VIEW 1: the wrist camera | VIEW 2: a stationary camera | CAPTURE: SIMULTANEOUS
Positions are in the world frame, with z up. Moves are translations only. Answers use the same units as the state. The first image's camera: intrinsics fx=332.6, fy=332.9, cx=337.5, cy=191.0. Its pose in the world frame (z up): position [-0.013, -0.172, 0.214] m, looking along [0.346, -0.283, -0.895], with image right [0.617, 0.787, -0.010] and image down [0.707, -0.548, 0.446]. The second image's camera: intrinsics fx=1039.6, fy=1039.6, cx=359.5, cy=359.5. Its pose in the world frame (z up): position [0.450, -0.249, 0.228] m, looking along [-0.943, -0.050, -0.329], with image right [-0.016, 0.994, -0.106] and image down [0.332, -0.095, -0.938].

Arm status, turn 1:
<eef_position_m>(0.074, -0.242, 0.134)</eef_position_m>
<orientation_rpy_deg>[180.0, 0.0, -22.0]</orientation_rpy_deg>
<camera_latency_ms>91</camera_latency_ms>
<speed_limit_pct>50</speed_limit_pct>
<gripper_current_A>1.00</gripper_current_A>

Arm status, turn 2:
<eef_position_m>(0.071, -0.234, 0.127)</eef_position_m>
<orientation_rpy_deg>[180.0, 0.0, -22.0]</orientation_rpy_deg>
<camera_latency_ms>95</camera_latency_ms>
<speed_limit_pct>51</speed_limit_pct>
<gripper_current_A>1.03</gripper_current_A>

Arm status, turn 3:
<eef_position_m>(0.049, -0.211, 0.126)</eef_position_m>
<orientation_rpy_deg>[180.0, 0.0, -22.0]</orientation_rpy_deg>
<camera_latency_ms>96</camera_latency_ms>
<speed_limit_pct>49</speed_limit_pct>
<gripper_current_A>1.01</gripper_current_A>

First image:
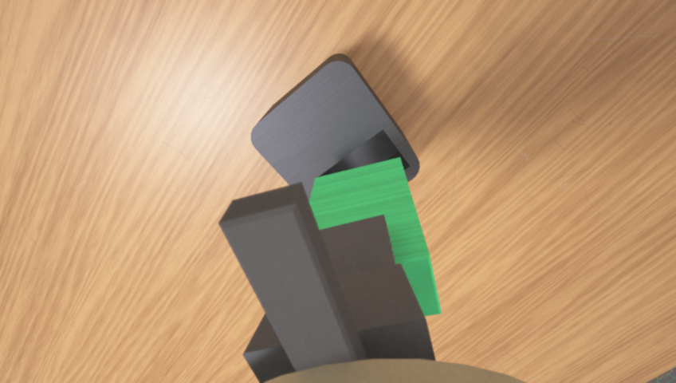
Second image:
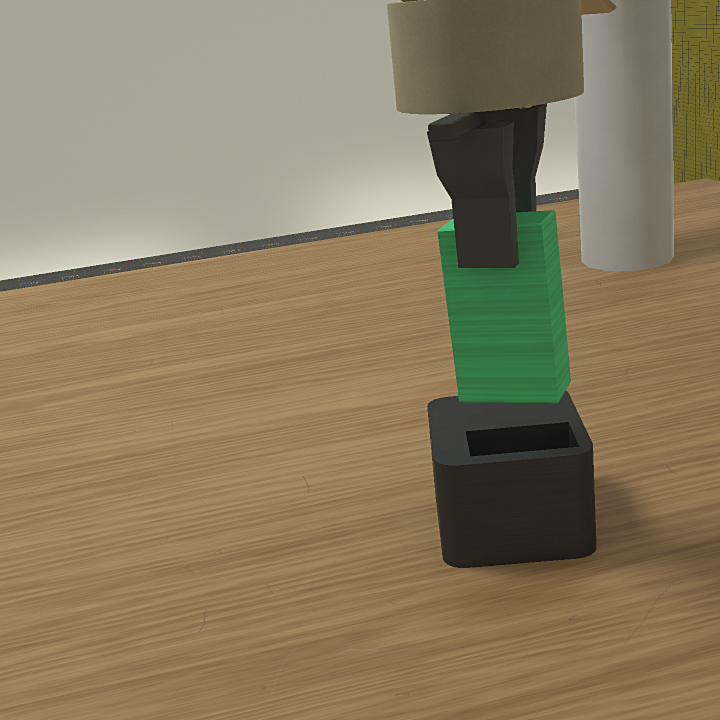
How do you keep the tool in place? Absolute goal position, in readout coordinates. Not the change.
(0.049, -0.211, 0.126)

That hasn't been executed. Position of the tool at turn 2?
(0.071, -0.234, 0.127)
